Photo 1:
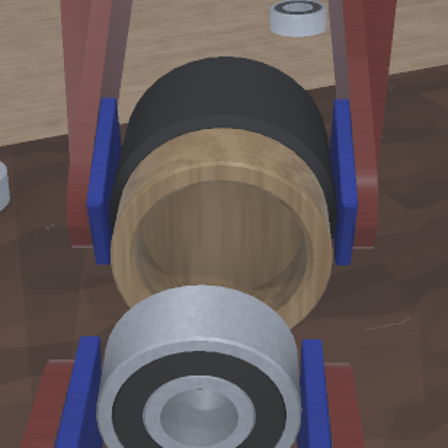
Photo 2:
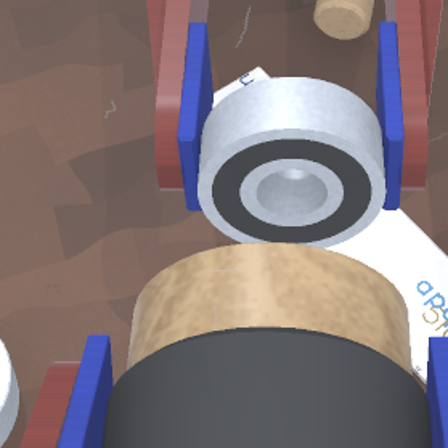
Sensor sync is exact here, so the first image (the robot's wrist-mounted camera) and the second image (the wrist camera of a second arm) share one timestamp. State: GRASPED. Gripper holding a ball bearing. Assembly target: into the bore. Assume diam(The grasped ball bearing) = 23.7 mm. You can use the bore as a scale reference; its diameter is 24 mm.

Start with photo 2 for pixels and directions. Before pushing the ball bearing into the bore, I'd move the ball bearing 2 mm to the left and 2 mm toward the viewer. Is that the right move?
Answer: No. Tilt the ball bearing's tail end 3.6 degrees toward the viewer, pivoting on its leading end. Then make that move, and push it straight in.
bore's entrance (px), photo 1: [221, 260]
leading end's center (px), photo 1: [201, 361]
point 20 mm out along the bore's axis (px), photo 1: [217, 354]
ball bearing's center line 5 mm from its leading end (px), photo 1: [200, 391]
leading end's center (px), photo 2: [291, 193]
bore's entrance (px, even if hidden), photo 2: [271, 319]
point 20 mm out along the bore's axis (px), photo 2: [276, 176]
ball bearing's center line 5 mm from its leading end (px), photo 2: [291, 163]
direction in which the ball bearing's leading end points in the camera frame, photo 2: [0.01, 0.64, -0.77]
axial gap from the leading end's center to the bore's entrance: 19 mm
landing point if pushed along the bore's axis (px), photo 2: [289, 328]
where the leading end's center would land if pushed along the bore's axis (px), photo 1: [207, 272]
